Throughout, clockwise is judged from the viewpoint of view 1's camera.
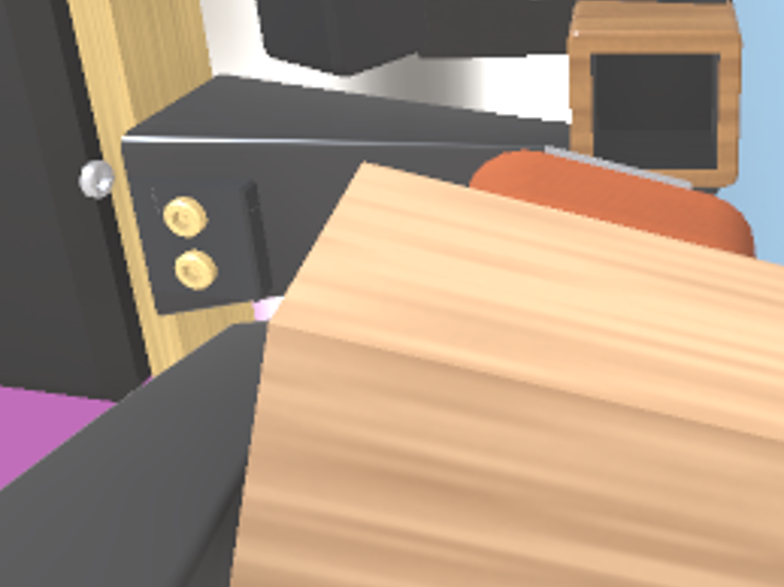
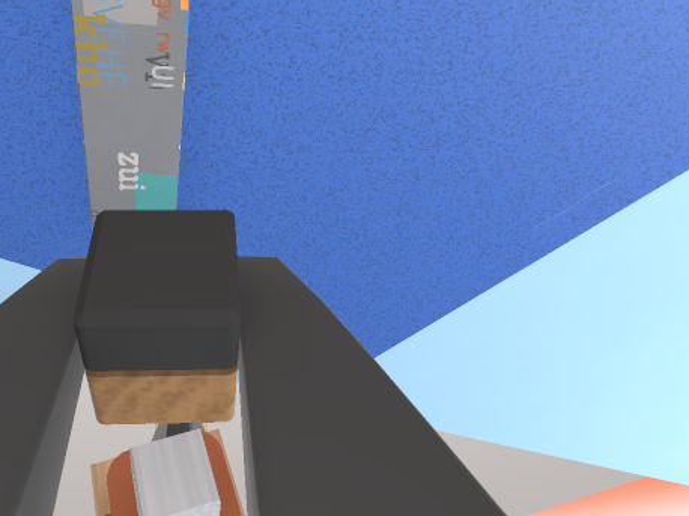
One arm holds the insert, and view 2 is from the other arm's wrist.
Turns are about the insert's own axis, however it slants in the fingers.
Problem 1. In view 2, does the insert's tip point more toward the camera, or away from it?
toward

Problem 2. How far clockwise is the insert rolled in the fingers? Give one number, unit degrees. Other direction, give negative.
+15

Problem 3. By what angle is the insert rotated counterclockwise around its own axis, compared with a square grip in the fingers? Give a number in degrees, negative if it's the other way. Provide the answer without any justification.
-15
